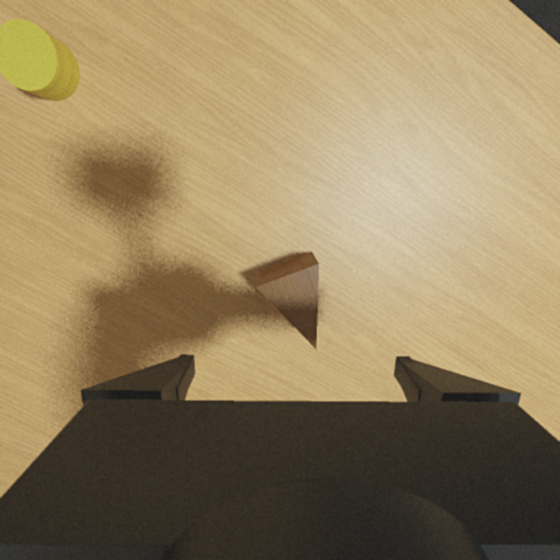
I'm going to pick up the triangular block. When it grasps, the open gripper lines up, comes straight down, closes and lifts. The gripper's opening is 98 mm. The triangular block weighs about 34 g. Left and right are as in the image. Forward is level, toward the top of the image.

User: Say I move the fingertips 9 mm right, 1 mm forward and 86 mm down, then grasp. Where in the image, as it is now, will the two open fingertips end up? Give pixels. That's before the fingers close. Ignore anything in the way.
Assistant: (235, 304) and (366, 305)

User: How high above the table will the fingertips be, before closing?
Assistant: 21 mm

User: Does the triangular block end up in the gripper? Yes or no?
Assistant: Yes

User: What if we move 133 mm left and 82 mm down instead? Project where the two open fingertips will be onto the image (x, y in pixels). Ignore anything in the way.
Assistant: (40, 307) and (175, 308)

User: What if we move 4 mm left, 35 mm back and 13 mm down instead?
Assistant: (197, 408) and (372, 409)

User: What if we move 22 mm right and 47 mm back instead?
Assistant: (243, 443) and (427, 444)

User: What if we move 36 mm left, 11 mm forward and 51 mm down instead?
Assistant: (156, 307) and (311, 308)

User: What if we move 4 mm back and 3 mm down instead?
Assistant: (197, 368) and (391, 369)

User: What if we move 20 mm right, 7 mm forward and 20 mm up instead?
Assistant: (229, 374) and (458, 375)

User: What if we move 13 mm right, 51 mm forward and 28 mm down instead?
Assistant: (225, 251) and (407, 253)

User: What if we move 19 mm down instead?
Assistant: (203, 346) and (381, 347)
